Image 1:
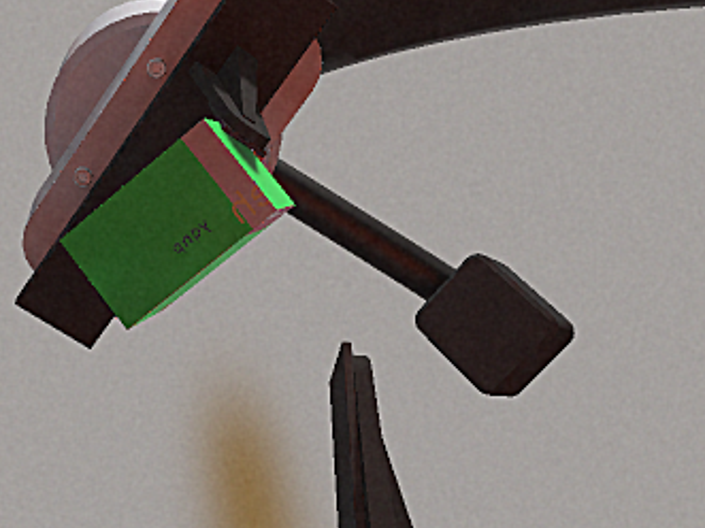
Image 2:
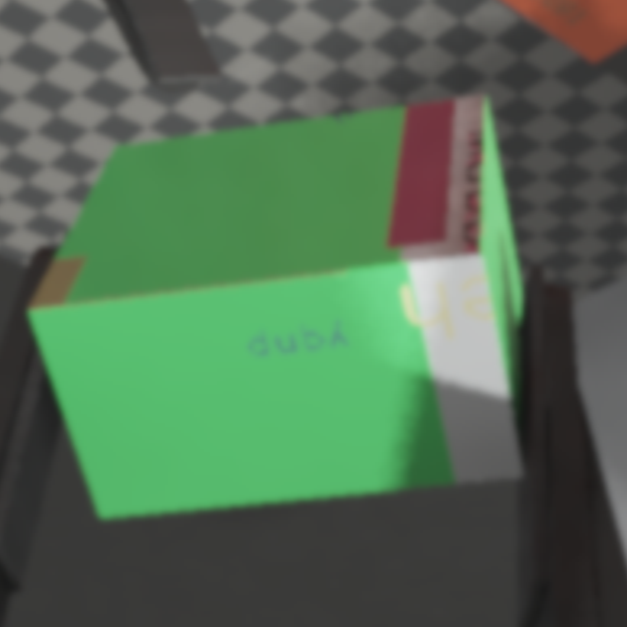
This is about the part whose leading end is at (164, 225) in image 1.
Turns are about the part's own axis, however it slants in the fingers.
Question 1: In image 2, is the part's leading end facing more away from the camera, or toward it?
away
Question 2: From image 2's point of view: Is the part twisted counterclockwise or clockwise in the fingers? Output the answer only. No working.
counterclockwise
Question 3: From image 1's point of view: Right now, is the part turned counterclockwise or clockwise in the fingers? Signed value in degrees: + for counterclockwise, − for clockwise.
-14.4
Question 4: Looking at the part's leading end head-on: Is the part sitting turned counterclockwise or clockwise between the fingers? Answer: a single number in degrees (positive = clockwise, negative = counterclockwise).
+14.4
